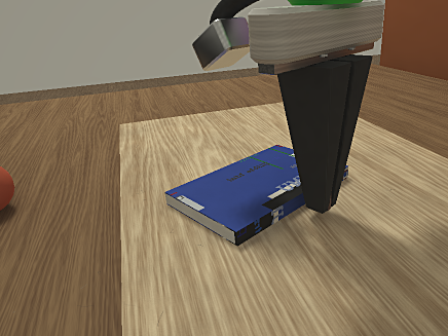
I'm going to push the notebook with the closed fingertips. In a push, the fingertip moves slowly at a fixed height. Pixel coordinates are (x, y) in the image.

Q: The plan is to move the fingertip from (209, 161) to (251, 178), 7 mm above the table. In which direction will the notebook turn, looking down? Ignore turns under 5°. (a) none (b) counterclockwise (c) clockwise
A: a
